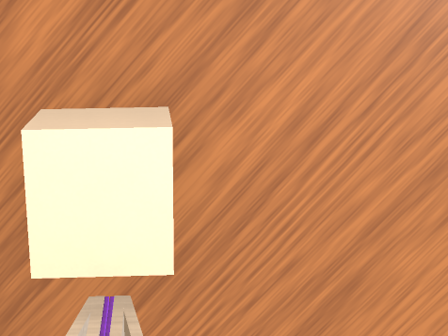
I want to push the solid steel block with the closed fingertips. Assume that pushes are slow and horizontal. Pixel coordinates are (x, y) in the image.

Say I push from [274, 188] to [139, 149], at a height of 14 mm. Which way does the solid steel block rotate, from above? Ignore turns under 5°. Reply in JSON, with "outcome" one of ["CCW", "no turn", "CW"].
{"outcome": "CCW"}

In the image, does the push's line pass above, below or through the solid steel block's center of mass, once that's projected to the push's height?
Above it

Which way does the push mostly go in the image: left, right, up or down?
left
